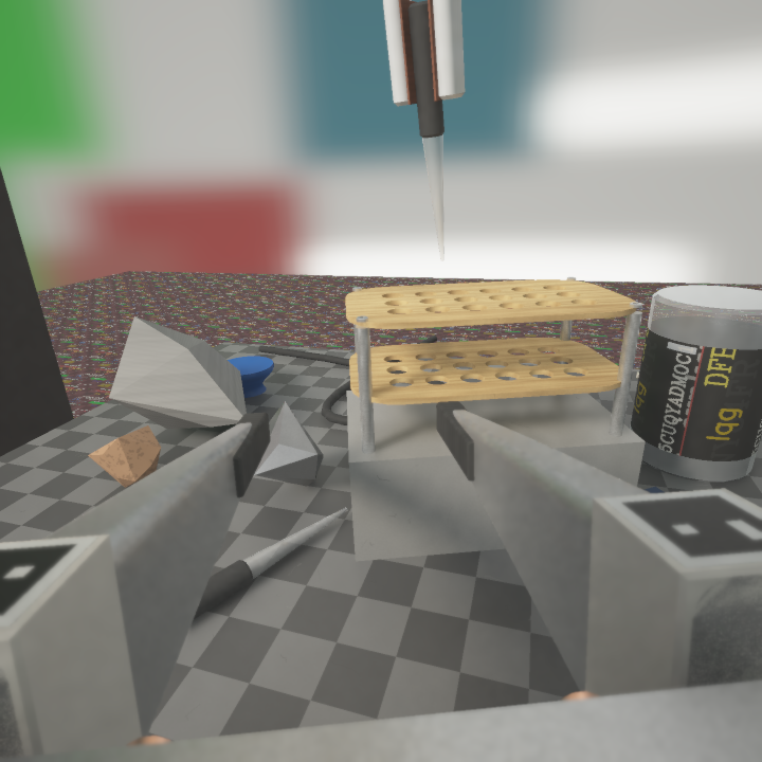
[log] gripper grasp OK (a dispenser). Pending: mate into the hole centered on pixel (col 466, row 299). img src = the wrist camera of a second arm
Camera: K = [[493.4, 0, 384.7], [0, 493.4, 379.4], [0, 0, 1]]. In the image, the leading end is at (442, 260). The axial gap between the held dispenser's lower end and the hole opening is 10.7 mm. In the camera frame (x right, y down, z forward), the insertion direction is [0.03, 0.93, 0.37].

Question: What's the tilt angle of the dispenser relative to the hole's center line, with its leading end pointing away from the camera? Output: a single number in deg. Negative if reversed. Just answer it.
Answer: 10.2

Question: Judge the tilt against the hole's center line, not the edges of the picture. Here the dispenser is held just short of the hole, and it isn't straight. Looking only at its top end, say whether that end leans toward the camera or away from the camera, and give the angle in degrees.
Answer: Toward the camera, 10.2°

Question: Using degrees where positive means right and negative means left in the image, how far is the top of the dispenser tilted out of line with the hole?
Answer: -5.0°

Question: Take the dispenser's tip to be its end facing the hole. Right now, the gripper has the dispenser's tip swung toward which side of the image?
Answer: Right

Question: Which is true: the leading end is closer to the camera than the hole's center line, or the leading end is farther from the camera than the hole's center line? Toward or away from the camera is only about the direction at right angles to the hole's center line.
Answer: farther

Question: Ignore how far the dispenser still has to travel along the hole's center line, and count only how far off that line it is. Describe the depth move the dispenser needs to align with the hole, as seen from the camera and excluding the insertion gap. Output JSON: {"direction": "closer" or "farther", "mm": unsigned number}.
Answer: {"direction": "closer", "mm": 32.4}

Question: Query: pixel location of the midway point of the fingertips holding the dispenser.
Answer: (429, 101)

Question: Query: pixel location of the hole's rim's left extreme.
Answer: (454, 299)

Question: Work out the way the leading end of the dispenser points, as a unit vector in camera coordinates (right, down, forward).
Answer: [0.14, 0.85, 0.51]

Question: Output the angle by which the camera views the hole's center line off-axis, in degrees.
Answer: 77.5°

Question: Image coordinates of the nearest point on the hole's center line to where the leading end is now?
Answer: (466, 272)
